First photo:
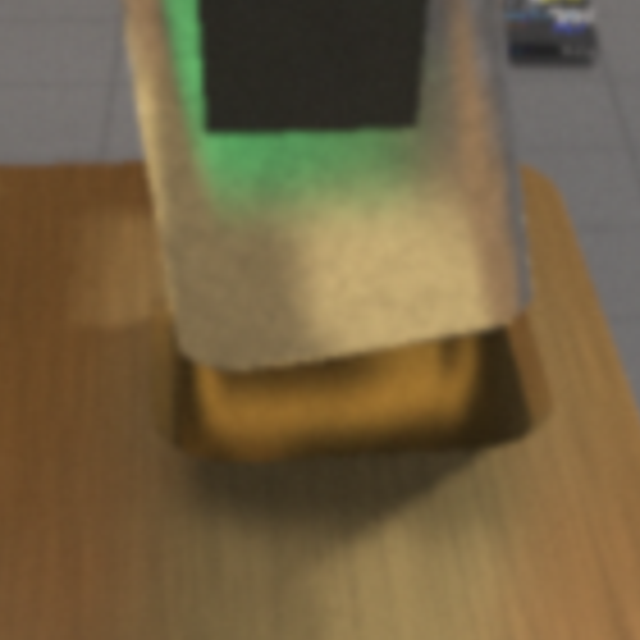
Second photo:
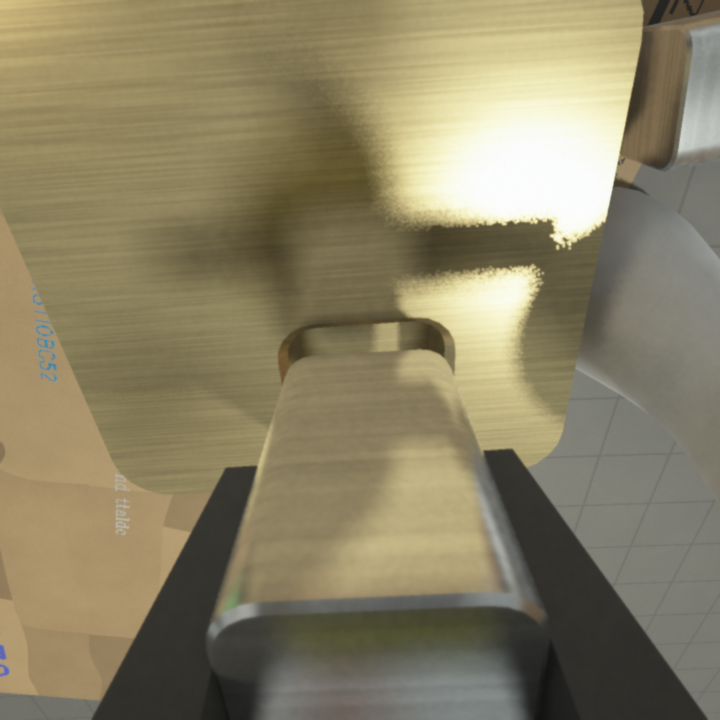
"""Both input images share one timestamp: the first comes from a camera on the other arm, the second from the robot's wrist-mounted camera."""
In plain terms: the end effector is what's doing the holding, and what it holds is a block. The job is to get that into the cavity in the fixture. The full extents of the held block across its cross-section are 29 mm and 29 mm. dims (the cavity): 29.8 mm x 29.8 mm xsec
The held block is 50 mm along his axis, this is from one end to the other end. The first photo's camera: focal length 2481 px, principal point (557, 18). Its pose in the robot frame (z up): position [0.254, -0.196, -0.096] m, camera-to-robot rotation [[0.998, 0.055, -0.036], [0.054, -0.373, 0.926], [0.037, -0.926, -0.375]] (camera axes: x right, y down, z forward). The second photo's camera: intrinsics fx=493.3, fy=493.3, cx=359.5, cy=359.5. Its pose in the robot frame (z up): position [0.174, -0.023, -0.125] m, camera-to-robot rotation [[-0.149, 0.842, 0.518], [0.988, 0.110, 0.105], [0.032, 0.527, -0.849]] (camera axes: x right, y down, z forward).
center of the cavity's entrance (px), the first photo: (345, 352)
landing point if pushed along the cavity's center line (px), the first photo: (348, 352)
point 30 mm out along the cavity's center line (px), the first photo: (347, 29)
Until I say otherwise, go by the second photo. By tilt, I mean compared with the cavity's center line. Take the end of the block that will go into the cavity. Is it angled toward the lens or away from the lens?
Away from the lens
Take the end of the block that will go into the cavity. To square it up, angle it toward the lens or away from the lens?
Toward the lens
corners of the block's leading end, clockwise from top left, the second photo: (285, 359), (447, 350), (445, 481), (303, 488)
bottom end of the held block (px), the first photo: (348, 267)
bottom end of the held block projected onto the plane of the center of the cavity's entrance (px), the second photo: (368, 396)
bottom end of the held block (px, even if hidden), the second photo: (370, 423)
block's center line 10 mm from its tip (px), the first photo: (334, 163)
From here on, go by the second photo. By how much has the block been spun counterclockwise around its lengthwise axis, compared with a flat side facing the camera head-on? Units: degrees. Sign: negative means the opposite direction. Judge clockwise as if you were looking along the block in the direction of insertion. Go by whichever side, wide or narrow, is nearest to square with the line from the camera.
1
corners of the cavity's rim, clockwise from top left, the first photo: (168, 277), (494, 264), (543, 435), (173, 454)
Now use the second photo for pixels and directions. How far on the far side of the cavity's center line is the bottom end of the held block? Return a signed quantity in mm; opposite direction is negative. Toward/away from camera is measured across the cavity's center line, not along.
0
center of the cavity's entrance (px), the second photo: (369, 396)
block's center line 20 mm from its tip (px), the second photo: (373, 497)
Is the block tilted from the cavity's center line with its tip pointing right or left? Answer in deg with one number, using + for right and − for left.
1
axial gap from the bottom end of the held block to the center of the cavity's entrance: 8 mm
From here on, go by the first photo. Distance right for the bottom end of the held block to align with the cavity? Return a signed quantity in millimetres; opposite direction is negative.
0
